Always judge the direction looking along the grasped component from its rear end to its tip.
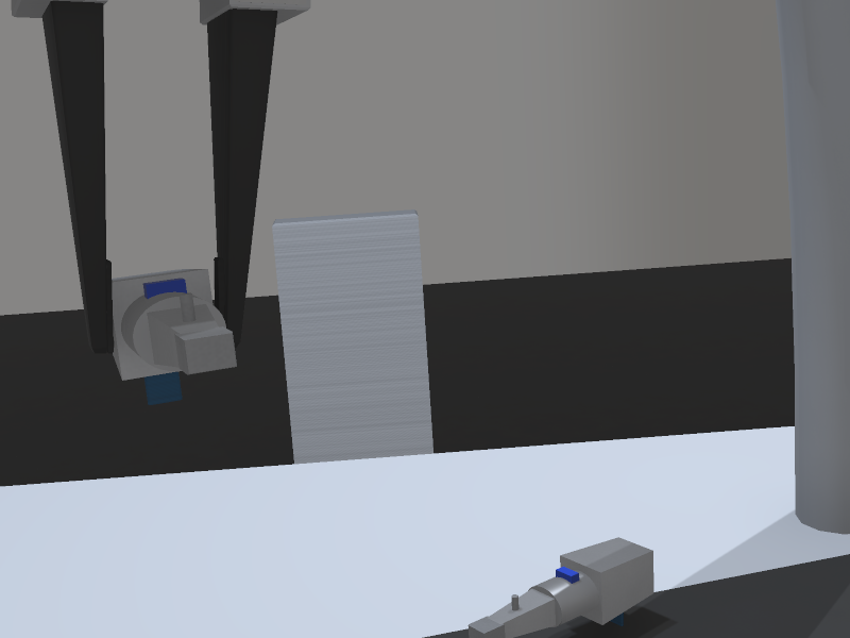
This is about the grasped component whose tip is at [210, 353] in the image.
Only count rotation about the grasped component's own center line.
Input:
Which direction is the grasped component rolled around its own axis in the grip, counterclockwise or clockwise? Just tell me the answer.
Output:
clockwise
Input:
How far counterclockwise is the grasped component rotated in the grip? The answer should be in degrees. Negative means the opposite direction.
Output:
-7
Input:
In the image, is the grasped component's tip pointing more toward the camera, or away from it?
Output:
toward
